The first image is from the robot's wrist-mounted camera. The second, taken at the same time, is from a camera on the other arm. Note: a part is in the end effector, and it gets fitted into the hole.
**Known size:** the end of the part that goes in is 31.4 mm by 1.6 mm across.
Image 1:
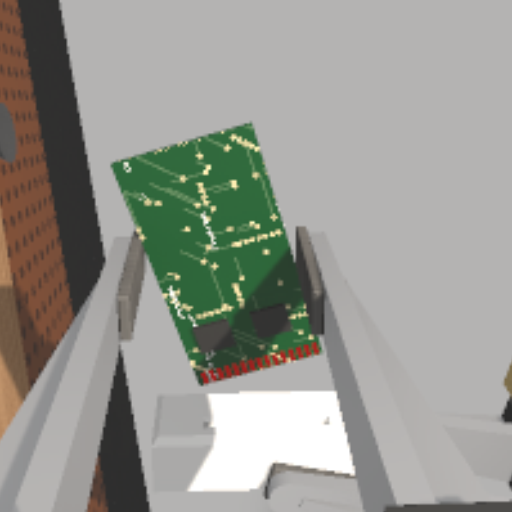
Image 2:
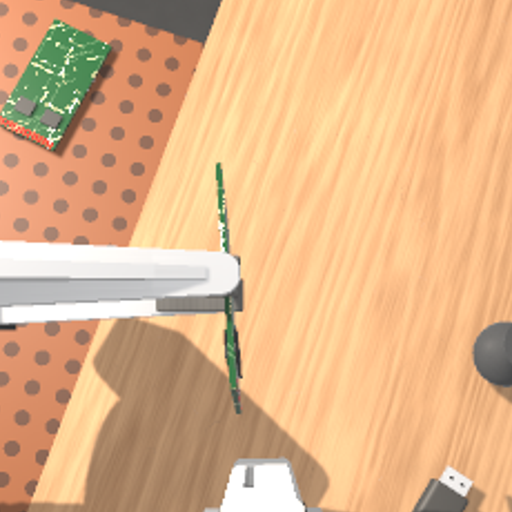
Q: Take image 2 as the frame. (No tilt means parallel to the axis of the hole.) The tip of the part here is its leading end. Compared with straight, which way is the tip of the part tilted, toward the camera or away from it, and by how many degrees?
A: Toward the camera, 16°
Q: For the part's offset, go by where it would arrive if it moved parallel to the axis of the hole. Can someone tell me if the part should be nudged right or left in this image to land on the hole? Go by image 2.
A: It should be nudged right.
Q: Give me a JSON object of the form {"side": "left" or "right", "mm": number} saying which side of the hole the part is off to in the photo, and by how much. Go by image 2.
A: {"side": "left", "mm": 3}
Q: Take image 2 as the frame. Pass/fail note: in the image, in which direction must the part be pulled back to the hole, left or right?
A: Right
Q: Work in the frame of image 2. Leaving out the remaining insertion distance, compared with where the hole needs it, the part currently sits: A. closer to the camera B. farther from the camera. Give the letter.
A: B
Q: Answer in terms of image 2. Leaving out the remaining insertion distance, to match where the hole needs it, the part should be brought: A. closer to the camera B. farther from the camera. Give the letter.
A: A
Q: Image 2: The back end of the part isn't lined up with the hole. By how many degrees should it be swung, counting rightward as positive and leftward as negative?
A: +3°
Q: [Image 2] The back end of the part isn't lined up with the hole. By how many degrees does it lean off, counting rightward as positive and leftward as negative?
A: -3°
